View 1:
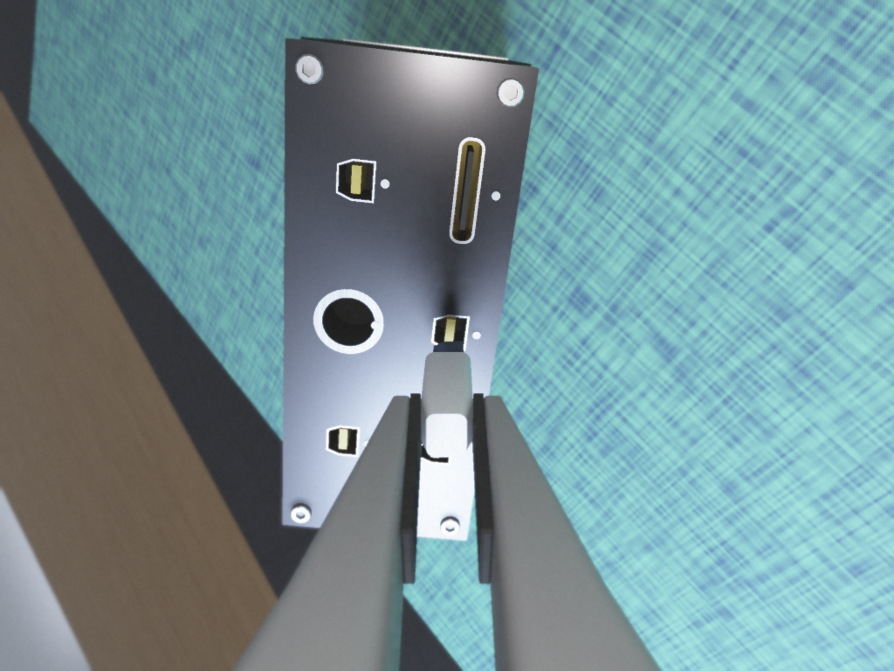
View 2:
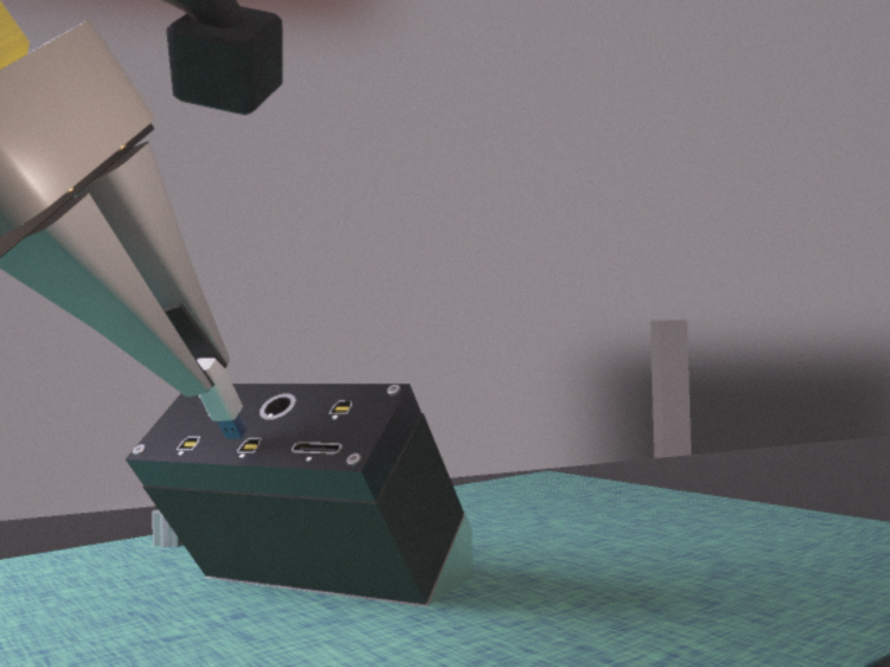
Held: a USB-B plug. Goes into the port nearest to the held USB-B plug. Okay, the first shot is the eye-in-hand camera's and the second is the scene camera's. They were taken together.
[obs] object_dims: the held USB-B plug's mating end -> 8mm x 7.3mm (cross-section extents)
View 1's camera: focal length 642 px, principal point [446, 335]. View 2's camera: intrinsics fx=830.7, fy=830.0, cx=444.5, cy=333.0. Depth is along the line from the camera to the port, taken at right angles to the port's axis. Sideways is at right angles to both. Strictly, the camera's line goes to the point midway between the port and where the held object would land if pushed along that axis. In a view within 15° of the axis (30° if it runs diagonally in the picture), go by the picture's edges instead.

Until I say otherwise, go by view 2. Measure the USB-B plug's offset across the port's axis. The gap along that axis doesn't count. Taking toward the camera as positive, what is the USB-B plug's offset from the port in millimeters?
-3 mm

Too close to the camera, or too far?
Too far.

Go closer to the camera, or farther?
Closer.

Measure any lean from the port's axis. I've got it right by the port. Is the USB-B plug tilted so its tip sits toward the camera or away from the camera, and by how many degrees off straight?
Tip away from the camera, 2°

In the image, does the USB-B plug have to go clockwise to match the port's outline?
Yes.

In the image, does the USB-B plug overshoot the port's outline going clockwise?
No.

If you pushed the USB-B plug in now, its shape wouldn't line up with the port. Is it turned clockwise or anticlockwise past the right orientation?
It's turned anticlockwise past it.

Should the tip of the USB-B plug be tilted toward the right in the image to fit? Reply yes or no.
yes

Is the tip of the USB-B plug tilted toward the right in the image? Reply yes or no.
no

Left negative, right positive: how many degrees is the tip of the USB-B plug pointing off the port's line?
-3°

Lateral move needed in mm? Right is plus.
2 mm

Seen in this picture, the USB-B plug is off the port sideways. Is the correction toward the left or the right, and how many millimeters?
Toward the right, 2 mm
